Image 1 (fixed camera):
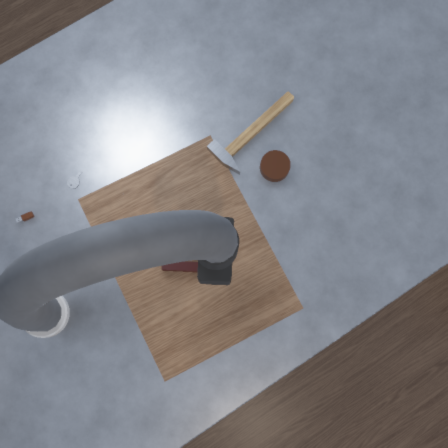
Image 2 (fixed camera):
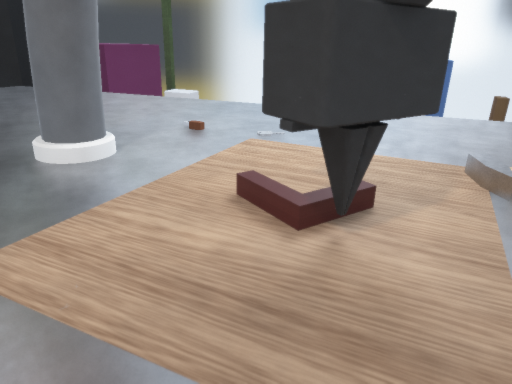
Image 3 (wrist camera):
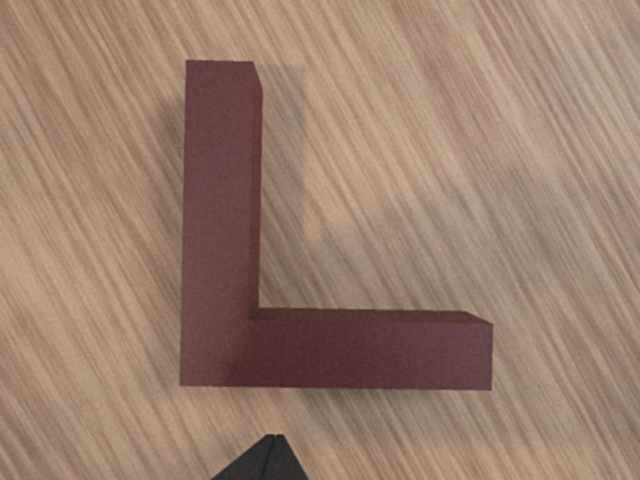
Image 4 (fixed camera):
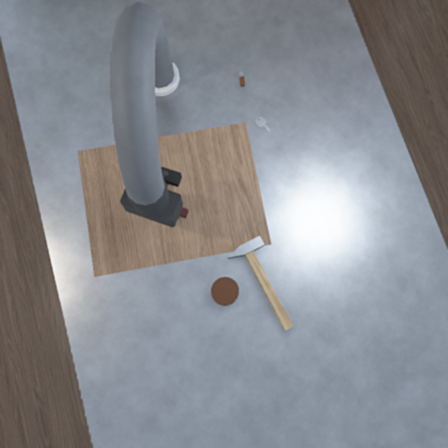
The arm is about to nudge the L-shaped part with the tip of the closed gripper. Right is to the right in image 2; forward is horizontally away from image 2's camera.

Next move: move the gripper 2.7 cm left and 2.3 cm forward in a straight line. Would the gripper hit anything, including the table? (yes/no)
yes
